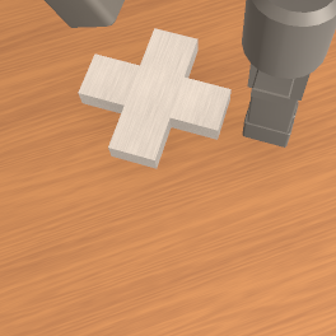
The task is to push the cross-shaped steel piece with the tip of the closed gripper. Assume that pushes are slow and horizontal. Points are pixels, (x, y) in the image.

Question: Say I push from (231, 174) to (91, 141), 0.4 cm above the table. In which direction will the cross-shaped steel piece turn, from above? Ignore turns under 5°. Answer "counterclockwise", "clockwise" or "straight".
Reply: clockwise
